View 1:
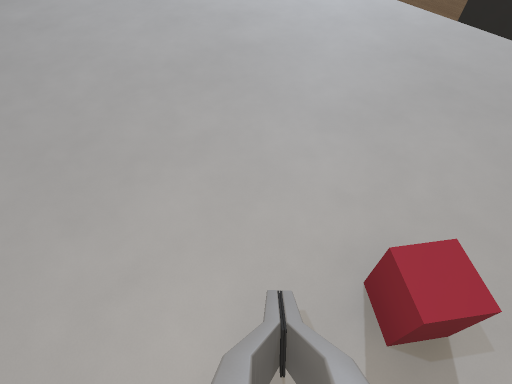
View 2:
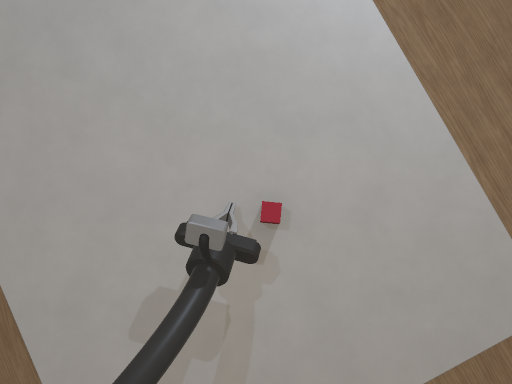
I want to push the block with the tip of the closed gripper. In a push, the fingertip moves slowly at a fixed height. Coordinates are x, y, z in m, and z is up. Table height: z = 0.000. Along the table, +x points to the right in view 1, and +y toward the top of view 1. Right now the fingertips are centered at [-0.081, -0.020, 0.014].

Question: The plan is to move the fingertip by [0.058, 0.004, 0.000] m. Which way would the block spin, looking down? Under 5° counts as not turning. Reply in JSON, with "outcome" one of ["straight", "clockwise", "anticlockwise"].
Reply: {"outcome": "straight"}
